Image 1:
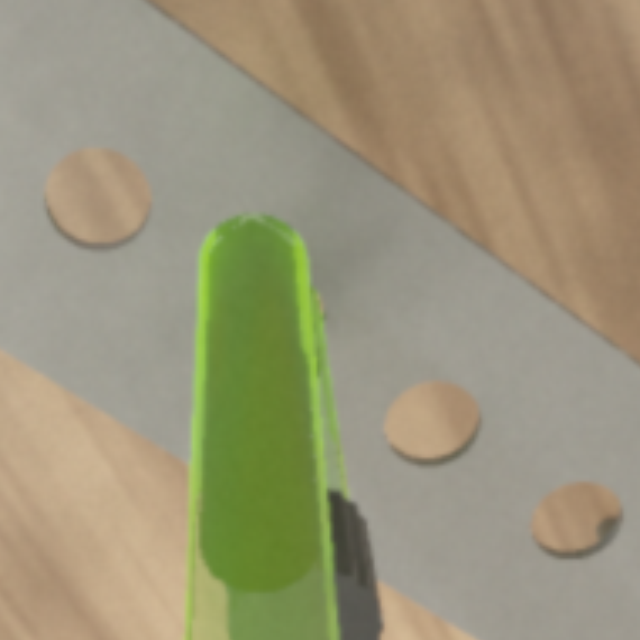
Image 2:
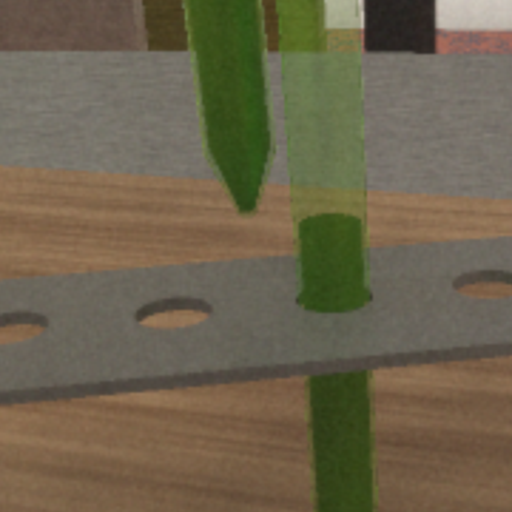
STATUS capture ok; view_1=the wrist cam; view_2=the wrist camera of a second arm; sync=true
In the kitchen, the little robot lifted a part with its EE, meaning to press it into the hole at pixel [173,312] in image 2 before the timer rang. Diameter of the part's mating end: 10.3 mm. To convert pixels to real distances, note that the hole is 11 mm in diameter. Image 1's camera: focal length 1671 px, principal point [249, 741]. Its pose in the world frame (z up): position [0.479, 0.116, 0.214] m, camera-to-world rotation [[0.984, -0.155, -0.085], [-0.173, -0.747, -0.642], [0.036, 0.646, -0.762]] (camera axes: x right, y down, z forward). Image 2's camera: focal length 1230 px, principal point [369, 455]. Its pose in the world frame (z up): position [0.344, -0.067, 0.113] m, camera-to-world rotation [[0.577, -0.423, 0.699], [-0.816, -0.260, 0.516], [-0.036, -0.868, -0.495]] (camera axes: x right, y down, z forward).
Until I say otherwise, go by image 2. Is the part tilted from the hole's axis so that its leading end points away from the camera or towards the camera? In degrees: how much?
away, 1°

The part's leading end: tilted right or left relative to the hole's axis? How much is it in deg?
right, 2°

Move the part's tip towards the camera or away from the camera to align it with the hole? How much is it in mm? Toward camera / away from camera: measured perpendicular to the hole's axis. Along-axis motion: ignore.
towards, 10 mm

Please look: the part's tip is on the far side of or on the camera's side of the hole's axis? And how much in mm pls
far side, 10 mm
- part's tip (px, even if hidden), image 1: [252, 226]
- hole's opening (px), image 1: [98, 200]
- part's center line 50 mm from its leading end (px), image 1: [258, 493]
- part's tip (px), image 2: [247, 214]
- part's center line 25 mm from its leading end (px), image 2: [226, 36]
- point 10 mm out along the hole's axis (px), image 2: [165, 244]
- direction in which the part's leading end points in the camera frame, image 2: [0.06, 0.86, 0.51]
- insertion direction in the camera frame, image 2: [0.04, 0.87, 0.50]
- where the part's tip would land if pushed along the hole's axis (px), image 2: [253, 278]
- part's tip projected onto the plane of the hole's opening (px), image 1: [248, 186]

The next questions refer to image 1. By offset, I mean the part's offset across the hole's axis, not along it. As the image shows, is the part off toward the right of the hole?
Yes

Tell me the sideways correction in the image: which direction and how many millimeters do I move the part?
Left, 16 mm
